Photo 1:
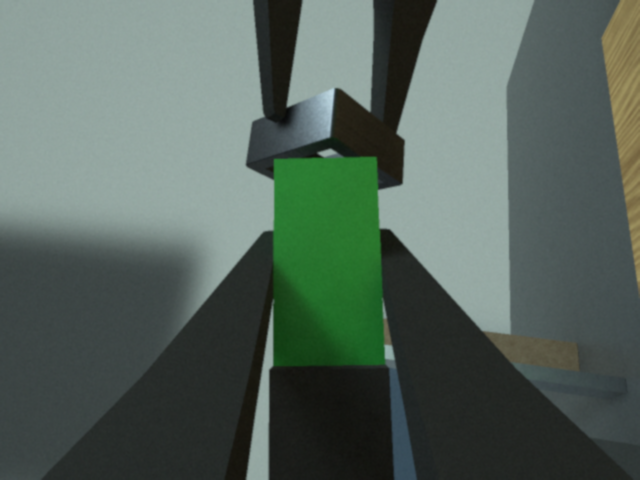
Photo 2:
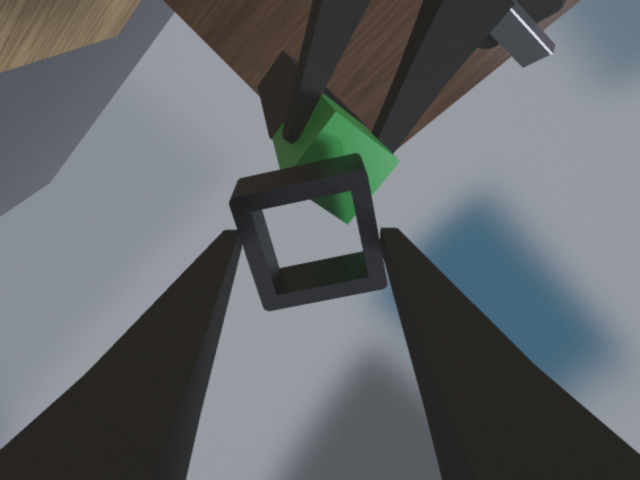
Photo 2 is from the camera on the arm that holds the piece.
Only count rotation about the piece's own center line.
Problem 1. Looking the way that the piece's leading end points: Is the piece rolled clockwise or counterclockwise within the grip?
counterclockwise
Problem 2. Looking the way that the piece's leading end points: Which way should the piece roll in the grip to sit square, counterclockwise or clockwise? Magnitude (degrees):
12° clockwise
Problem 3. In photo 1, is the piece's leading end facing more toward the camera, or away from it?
toward
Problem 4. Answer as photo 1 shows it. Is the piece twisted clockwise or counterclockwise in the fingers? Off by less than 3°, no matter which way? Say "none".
clockwise
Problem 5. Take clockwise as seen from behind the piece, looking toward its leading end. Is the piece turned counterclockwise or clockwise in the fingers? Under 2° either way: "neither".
counterclockwise
